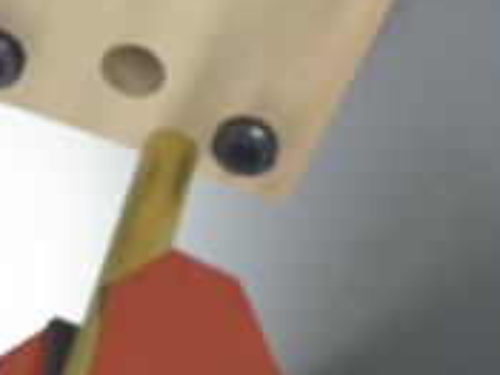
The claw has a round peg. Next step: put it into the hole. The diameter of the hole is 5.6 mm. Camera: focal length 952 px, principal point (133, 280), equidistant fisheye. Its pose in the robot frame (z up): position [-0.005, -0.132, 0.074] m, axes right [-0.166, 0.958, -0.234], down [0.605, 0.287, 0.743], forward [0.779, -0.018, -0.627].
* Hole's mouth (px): (133, 71)
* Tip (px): (171, 150)
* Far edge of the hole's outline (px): (125, 95)
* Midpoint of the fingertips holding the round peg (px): (108, 312)
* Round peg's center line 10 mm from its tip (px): (145, 230)
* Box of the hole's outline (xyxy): [100, 43, 165, 97]
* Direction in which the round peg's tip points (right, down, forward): [0.23, -0.74, 0.63]
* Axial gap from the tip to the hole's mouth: 0 mm
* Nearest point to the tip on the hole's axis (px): (132, 72)
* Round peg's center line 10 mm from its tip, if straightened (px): (145, 230)
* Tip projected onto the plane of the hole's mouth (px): (171, 149)

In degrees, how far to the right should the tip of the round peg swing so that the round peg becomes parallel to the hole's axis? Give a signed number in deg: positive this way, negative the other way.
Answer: 0

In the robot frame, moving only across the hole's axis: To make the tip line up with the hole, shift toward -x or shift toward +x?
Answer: -x

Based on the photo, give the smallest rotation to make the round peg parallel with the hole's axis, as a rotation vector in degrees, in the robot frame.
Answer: [0, 0, 0]

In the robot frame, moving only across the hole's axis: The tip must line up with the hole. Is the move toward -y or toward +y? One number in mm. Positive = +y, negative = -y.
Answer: -5

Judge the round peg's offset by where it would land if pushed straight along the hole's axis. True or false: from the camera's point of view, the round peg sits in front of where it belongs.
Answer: False

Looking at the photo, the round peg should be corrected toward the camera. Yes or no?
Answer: Yes

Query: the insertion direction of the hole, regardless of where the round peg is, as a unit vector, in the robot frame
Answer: [0.00, 0.00, -1.00]

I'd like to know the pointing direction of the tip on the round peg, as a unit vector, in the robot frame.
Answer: [0.00, 0.00, -1.00]
